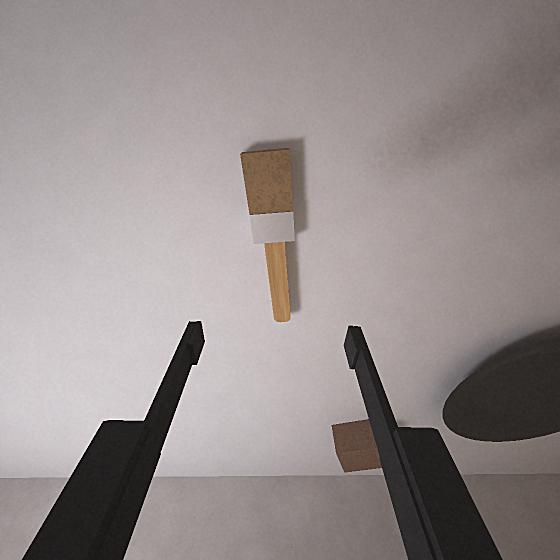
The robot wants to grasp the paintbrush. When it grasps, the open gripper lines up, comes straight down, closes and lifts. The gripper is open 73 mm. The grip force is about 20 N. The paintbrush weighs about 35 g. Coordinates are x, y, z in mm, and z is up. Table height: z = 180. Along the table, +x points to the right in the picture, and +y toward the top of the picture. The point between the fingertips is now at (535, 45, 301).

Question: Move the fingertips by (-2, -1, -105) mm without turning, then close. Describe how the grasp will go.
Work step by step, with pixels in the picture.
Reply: Open fingertips: (232, 244) and (317, 247)
Their height above the table: 16 mm
Way in: clear.
Between the pads: nothing. They close 3 mm short of it.
Answer: The fingers miss it, and close on air.

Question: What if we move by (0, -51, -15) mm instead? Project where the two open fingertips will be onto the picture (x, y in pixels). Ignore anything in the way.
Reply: (221, 371) and (330, 374)

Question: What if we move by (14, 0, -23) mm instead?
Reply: (237, 302) and (360, 306)

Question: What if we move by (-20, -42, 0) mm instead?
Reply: (181, 381) and (302, 384)

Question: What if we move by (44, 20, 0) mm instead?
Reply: (290, 299) and (445, 304)
